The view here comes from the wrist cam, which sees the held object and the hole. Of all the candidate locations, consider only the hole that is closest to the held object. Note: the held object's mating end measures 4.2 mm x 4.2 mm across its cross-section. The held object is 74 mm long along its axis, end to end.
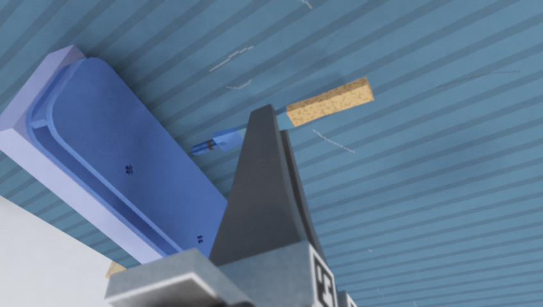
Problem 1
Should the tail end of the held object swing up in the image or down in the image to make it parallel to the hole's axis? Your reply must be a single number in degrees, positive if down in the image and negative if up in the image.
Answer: 7.4
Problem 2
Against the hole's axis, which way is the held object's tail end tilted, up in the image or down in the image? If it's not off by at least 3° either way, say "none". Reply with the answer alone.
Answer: up
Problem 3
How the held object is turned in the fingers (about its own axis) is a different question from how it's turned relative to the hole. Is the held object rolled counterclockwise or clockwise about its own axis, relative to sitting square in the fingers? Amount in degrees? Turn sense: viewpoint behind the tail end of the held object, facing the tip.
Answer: Hard to tell from this view: somewhere between 15.0° clockwise and 19.0° counterclockwise. A closer look or another angle would help.
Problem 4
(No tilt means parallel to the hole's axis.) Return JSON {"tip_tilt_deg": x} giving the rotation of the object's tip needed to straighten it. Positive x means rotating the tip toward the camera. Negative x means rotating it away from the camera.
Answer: {"tip_tilt_deg": -7.9}
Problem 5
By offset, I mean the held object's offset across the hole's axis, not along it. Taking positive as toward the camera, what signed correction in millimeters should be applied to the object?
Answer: +3.2 mm
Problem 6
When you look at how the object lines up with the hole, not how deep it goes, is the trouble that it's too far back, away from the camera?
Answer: Yes
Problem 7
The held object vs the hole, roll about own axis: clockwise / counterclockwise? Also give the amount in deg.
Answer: Unclear from this view: probably between 5.0° clockwise and 29.0° counterclockwise. I'd look again from closer, or from another side.
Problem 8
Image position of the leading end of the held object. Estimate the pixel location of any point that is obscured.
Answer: (193, 151)
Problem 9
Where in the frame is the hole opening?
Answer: (129, 169)
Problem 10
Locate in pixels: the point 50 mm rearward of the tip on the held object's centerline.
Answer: (306, 110)
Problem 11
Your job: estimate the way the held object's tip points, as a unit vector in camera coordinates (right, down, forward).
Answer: [-0.89, 0.30, 0.33]
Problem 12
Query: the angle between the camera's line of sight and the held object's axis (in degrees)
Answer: 62.1°
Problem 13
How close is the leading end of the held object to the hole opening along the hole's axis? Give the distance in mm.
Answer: 32.1 mm
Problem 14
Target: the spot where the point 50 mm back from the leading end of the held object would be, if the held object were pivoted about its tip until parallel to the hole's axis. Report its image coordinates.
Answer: (305, 128)
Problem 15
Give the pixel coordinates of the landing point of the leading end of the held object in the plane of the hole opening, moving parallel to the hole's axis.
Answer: (134, 163)
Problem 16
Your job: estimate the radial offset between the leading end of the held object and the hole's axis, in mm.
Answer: 3.8 mm
